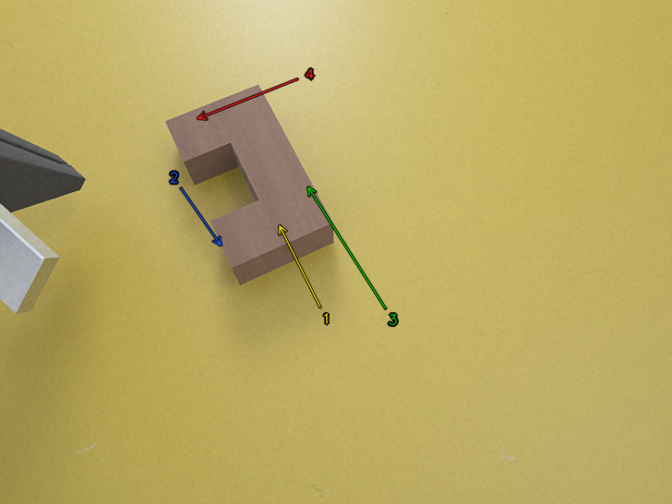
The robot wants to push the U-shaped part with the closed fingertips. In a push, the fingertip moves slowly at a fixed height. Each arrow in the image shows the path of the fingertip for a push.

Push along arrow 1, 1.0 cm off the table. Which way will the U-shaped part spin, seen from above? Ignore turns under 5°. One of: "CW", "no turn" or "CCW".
no turn
